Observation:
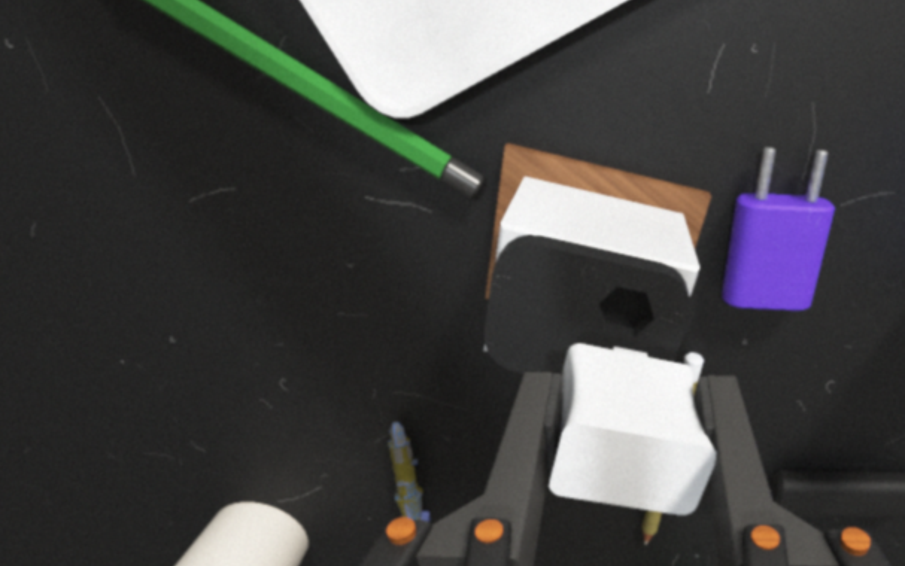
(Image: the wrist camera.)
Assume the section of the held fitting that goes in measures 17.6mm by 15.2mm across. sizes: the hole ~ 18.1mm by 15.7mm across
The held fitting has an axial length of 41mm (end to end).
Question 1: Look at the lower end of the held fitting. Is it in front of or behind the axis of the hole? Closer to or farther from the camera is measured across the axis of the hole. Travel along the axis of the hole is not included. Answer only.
behind
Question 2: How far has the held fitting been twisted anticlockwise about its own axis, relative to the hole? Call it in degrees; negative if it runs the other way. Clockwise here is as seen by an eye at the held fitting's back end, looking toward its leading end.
-1
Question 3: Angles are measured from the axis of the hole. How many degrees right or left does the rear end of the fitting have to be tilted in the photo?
2° left.
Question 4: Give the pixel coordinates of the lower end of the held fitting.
(623, 373)
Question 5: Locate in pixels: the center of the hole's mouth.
(625, 313)
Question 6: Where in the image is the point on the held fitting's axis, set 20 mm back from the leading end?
(627, 415)
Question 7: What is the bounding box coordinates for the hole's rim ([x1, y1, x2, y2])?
[597, 287, 653, 337]
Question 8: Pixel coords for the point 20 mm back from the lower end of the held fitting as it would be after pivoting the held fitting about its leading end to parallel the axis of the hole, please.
(623, 417)
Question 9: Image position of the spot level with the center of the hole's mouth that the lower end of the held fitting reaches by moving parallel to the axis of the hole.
(622, 326)
